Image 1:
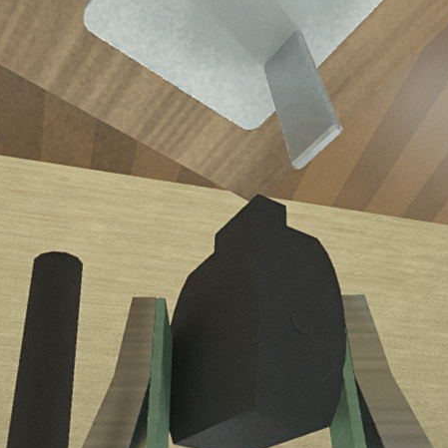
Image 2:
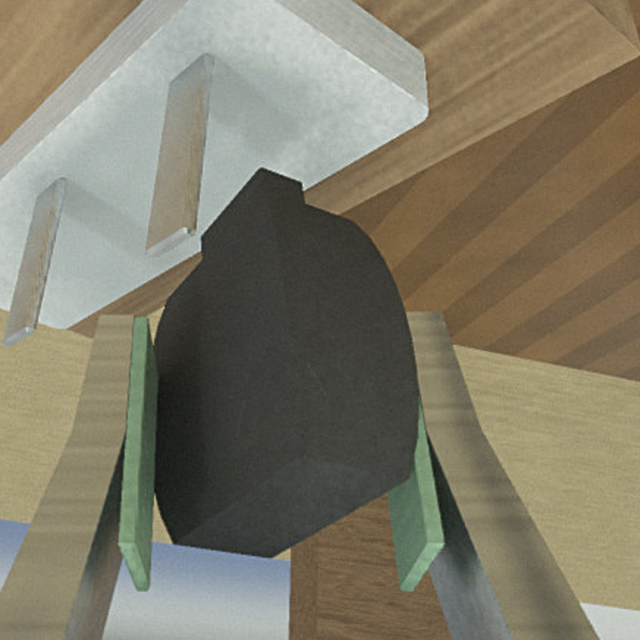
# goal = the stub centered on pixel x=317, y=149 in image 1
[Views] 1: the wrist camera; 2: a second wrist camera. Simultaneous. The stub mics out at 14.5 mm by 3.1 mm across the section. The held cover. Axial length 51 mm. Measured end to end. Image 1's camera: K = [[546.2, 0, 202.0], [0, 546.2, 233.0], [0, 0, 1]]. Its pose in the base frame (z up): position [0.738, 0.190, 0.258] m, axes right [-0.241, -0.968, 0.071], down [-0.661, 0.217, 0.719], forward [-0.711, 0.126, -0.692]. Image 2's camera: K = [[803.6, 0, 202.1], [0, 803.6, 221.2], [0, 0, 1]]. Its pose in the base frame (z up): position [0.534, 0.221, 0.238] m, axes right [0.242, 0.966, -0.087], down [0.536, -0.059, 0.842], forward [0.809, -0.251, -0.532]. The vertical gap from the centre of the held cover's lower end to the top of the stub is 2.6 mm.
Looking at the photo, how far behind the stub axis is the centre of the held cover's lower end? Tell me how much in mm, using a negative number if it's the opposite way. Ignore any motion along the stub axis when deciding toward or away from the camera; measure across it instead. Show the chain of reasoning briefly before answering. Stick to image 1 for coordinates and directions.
Image 1: leading end at [249, 220], stub at [317, 149]
Image 2: leading end at [249, 210], stub at [169, 246]
Let g be the gap along the axis, d the offset away from image 1's camera, and s the offset to the right in image 1
s ≈ -19.2 mm
In image 1 it looks 10.2 mm out along the axis: 0.65 g + 0.76 d + 0.09 s = 10.2
In image 2 it looks -7.7 mm out along the axis: 0.87 g - 0.46 d + 0.19 s = -7.7
Solving: g = 2.5 mm, d = 13.6 mm
=> 13.6
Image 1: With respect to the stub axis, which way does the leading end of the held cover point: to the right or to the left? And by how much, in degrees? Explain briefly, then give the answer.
Leading end at [249, 220]
50 mm back along its center line: [245, 430]
If it were straight, that would be at [285, 416]
The difference has a component of 45.4 px to the left
At about 5.39 px/mm, that's 45.4 / 5.39 = 8.4 mm
Its back end leans asin(8.4 / 50) = 10° that way, so its leading end points to the right
=> Right, 10°
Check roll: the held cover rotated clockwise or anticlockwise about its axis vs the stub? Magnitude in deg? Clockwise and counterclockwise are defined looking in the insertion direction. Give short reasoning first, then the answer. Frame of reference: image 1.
Across its leading end, its midline runs from [234, 214] to [263, 225]
Matched to the stub, that would run from [236, 213] to [261, 227]
So it's rolled about 9° anticlockwise
=> Anticlockwise, 9°
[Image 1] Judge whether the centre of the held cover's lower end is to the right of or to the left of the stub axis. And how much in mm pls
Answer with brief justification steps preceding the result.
Leading end at [249, 220], stub at [317, 149]
Gap along the axis ≈ 2.6 mm
Pushed straight on, it lands at [247, 212]
Its miss has a component of 83.0 px to the left
Scale that way ≈ 4.33 px/mm
Offset = 83.0 / 4.33 = 19.2 mm
=> Left, 19.2 mm
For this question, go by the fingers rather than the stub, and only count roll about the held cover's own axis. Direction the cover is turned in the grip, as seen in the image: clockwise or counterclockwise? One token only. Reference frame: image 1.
clockwise
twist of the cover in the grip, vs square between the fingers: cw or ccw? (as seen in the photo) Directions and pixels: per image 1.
cw
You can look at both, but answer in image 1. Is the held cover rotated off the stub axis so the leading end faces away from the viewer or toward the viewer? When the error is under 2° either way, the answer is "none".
Toward
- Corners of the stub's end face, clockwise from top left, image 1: [294, 166], [336, 128], [340, 131], [299, 169]
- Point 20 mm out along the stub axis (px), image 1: [339, 211]
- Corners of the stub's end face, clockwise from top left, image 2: [146, 256], [185, 232], [192, 235], [153, 259]
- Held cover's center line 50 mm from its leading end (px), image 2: [282, 506]
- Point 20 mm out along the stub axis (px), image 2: [156, 344]
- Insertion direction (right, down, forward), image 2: [0.09, -0.84, 0.53]
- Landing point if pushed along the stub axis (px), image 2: [250, 197]
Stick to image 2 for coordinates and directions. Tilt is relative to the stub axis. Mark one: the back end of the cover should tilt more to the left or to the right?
left
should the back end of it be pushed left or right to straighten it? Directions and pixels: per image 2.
left
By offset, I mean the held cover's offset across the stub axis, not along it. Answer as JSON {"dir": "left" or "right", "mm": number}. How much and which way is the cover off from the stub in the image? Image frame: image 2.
{"dir": "right", "mm": 13.5}
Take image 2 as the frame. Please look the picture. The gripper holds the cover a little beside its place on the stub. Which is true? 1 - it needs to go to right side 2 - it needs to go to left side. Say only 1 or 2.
2
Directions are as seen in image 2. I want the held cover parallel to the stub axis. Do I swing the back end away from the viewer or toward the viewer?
Away
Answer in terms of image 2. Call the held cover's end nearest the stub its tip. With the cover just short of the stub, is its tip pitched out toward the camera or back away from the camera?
Back away from the camera
